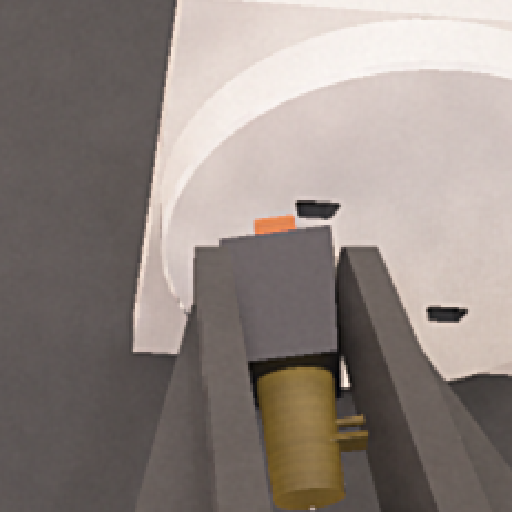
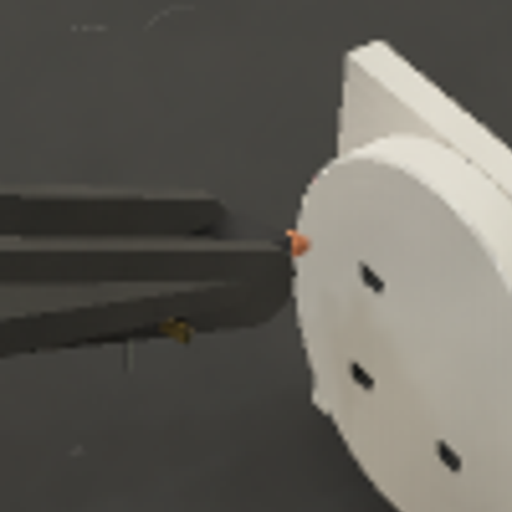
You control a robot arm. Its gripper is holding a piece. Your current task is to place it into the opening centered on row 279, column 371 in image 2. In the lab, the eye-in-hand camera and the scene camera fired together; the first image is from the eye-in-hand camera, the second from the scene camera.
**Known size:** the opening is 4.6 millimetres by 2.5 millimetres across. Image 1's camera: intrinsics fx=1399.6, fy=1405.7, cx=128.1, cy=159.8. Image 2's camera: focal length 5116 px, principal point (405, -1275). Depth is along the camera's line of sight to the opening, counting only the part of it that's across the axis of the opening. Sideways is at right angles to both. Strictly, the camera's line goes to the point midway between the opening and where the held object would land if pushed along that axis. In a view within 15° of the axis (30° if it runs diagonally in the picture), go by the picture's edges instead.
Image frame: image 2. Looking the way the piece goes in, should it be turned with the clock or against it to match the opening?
With it
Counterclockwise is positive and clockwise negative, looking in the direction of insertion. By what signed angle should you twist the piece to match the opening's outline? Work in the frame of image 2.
-15°
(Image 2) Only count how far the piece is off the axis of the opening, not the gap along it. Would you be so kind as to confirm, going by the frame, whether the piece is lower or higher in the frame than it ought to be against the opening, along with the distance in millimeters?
Higher, 7.9 mm
